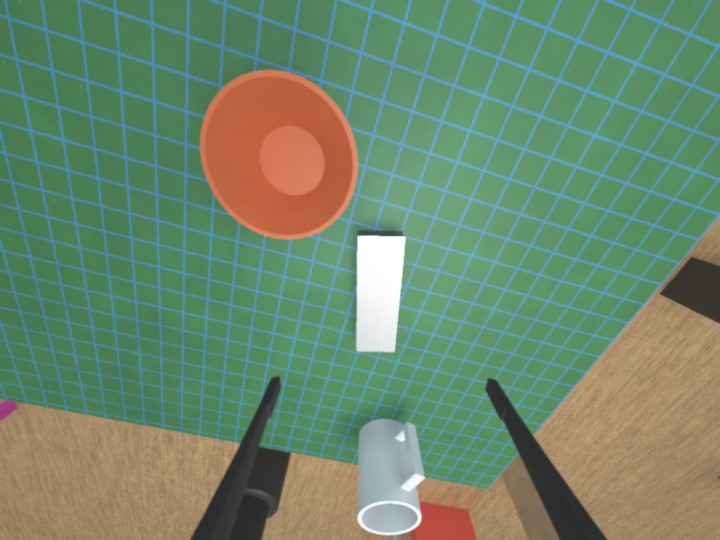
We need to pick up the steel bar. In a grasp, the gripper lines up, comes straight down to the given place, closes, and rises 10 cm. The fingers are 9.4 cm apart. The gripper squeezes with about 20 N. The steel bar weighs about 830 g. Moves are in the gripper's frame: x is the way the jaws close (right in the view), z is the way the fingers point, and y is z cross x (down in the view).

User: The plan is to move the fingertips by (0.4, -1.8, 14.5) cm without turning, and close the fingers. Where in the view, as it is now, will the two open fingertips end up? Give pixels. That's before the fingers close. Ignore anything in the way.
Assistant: (326, 242) and (428, 243)

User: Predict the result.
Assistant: It swings in the fingers, since they grip too far from its center of mass.

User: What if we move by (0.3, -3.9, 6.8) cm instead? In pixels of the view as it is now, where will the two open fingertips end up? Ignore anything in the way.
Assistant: (308, 250) and (458, 251)

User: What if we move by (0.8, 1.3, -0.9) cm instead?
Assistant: (296, 419) and (507, 421)

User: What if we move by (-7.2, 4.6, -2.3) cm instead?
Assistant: (120, 494) and (327, 497)

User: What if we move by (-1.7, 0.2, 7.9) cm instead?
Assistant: (287, 298) and (417, 299)
